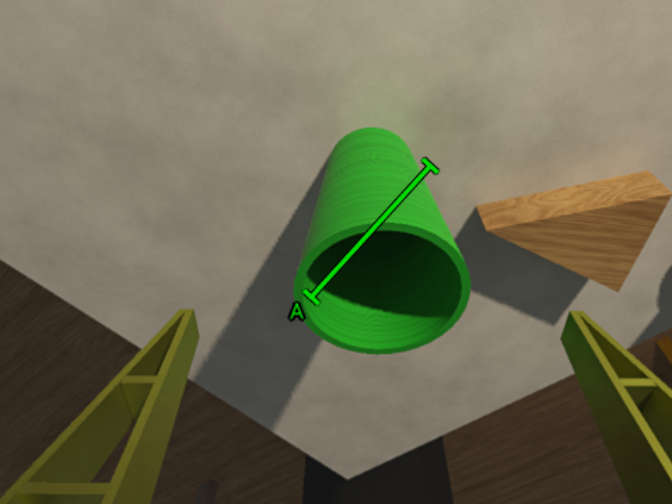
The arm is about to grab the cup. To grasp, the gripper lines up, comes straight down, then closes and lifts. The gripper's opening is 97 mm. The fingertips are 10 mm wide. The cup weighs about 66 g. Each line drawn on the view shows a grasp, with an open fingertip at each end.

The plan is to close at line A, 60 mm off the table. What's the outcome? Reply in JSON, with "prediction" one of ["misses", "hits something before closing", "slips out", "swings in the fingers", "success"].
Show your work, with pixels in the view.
Open fingertips: (311, 297) and (430, 165)
Way in: clear.
The fingers overlap it by 48 mm from their tips.
Width at the pads: 69 mm
Once gripped, the pads press on it head-on.
Weight: about 66 g
Center of mass: (375, 216), 0 mm horizontally from the middle of where it's gripped
The pads can hold that.
Answer: {"prediction": "success"}
